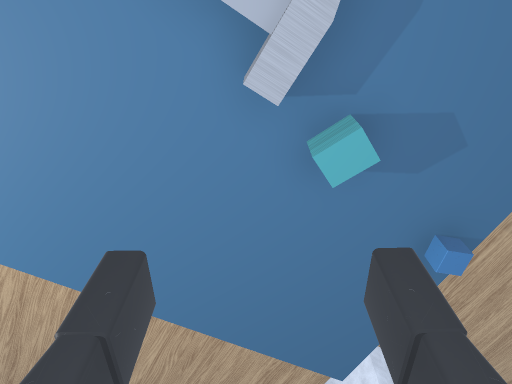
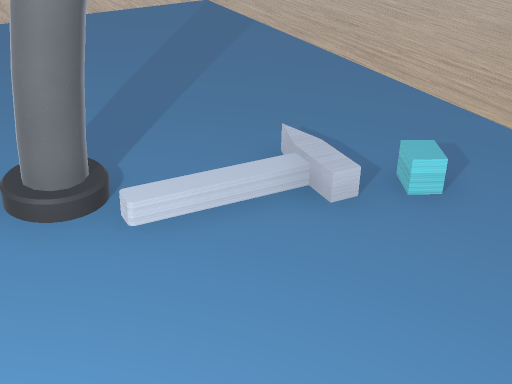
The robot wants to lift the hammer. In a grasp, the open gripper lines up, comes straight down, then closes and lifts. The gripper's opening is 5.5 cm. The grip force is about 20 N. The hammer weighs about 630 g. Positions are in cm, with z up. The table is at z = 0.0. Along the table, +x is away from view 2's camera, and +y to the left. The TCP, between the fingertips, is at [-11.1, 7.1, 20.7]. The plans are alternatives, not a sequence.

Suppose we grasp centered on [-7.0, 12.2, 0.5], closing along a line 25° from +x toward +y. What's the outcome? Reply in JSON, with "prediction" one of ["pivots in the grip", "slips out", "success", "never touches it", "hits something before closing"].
{"prediction": "success"}

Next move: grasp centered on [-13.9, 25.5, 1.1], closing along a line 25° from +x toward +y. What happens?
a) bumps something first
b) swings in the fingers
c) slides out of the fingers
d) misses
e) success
b

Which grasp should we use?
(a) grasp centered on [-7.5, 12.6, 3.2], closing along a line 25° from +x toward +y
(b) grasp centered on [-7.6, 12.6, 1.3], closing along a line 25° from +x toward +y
(b)

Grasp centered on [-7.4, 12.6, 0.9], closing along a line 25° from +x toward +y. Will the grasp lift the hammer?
Yes

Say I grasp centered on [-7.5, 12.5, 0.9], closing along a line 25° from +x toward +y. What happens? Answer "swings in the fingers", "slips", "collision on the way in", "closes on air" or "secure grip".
secure grip
